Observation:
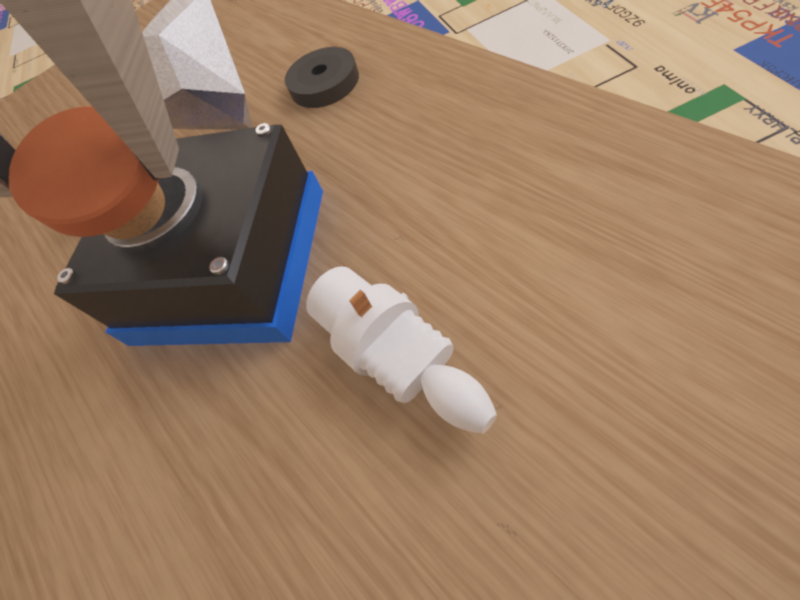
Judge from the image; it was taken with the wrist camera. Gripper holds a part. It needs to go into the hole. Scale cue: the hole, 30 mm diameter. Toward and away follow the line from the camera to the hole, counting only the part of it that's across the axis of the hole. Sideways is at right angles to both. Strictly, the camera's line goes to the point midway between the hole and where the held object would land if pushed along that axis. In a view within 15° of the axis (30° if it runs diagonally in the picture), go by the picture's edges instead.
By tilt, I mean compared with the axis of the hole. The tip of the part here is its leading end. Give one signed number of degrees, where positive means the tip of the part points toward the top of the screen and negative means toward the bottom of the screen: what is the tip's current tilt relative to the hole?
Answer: 2
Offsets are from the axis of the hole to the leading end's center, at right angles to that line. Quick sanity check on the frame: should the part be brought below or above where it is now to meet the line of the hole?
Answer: Above
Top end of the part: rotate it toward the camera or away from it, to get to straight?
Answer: Away
